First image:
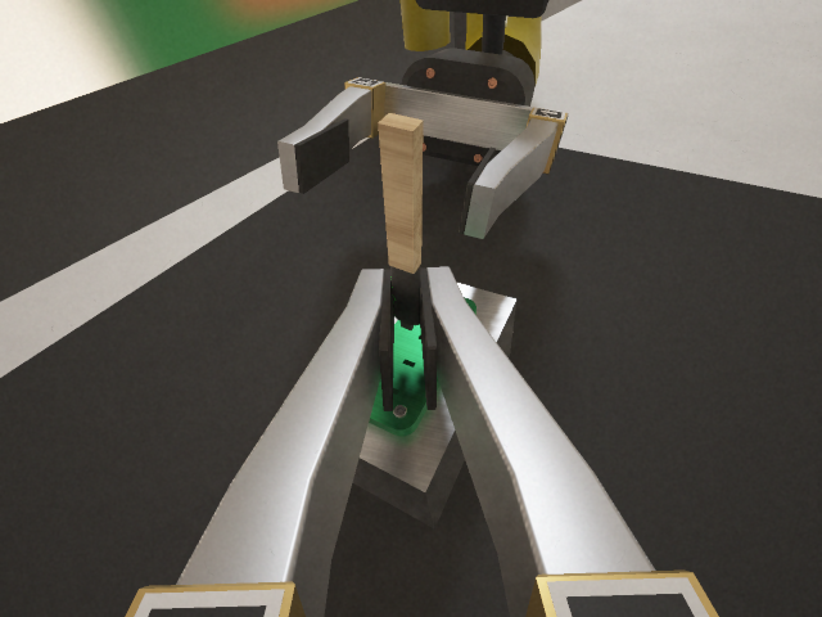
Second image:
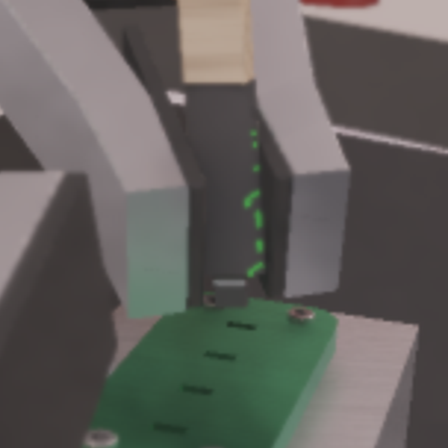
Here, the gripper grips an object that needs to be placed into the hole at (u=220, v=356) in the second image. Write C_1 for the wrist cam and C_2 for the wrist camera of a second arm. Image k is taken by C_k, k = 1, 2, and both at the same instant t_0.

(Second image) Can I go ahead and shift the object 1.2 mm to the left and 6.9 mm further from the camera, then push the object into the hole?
No. Swing the object's back end 7° to the right and 2° nearer to the camera, pivoting on its tip. Then make that move, and guide it straight in.

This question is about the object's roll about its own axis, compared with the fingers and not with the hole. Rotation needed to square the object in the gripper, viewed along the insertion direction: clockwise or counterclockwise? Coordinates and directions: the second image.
Counterclockwise
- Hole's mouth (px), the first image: (409, 363)
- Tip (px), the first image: (407, 327)
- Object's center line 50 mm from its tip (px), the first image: (403, 197)
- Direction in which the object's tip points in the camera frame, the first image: [0.02, 0.64, 0.77]
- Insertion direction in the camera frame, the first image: [0.12, 0.68, 0.72]
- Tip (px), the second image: (232, 305)
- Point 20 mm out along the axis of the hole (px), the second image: (229, 215)
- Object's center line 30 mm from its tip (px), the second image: (219, 70)
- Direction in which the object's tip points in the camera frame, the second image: [0.01, 0.95, 0.31]
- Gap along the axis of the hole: 10.2 mm
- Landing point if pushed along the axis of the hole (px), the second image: (227, 378)
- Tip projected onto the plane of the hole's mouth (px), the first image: (410, 346)
